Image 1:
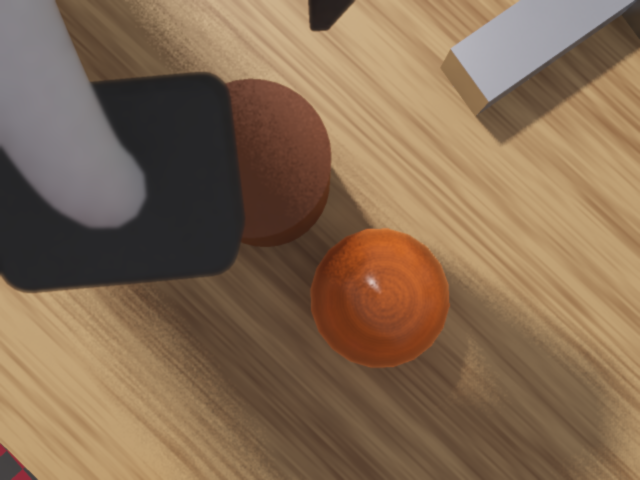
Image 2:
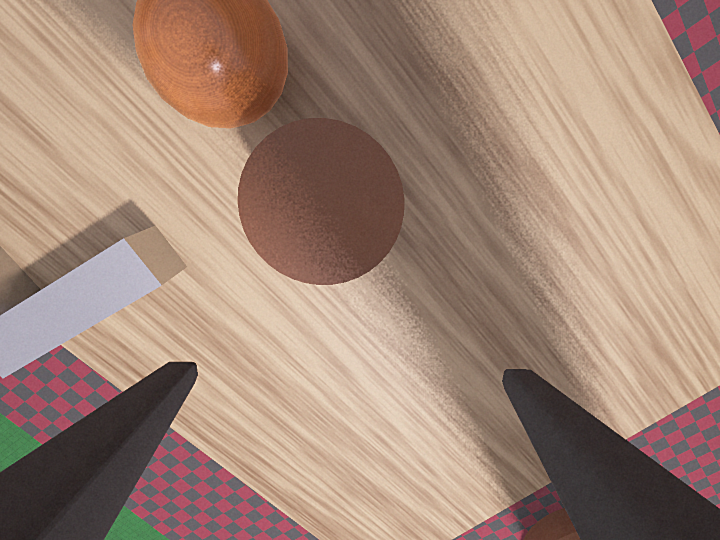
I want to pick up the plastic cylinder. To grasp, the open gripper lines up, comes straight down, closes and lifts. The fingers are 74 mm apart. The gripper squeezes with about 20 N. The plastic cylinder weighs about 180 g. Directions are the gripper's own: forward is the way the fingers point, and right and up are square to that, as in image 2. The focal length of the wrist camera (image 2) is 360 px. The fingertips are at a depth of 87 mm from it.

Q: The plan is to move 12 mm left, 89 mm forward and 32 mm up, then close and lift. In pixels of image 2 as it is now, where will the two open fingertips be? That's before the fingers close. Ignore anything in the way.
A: [246, 189] and [412, 194]

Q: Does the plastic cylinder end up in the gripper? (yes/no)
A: yes
